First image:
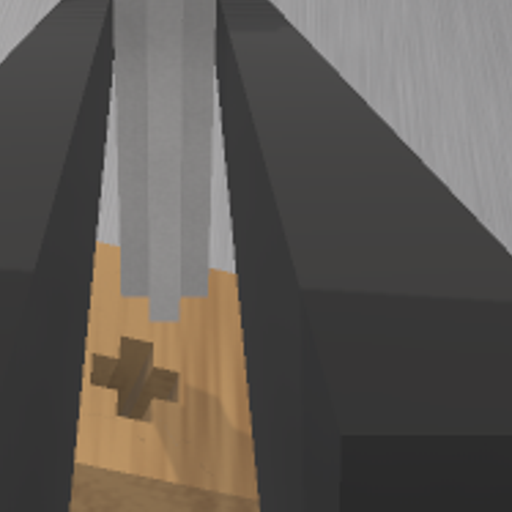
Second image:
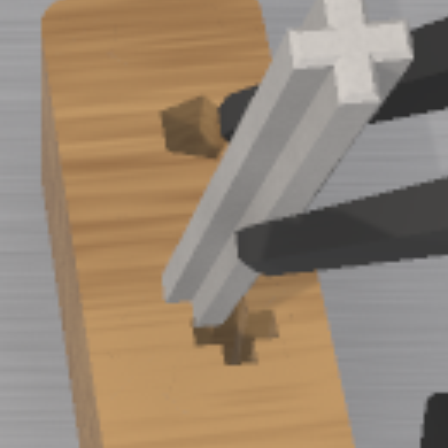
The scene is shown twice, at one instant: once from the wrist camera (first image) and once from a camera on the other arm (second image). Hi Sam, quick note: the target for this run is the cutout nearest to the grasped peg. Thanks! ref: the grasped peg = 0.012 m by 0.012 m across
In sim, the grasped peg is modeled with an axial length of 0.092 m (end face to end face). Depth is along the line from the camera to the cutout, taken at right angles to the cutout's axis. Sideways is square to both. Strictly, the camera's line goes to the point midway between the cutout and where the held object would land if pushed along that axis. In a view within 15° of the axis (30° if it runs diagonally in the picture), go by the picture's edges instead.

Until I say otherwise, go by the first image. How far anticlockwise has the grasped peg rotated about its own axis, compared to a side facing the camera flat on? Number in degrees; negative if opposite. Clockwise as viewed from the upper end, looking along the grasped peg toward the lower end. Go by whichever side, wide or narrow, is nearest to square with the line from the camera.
0

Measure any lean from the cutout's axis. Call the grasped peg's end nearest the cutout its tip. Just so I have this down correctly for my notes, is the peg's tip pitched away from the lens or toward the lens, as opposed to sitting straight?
Away

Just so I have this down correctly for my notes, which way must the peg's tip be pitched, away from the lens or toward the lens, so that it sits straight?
Toward

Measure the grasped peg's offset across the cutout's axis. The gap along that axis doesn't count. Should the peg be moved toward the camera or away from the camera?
toward the camera

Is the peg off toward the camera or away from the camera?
away from the camera

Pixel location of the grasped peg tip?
(164, 288)

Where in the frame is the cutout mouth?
(135, 378)

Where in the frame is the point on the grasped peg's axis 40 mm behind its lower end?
(164, 73)

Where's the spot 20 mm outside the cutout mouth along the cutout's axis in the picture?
(180, 285)

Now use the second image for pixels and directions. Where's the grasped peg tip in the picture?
(202, 287)

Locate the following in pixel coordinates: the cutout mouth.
(234, 327)

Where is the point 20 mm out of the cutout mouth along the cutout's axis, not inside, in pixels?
(248, 255)

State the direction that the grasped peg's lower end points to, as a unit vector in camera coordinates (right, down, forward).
[-0.08, 0.12, 0.99]

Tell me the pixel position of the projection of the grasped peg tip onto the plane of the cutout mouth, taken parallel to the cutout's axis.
(196, 330)

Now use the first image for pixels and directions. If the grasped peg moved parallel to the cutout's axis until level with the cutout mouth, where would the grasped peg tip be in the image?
(138, 343)

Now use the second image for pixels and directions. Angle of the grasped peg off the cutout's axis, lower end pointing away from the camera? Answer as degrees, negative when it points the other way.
16

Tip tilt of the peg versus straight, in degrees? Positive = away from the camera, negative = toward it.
+16°
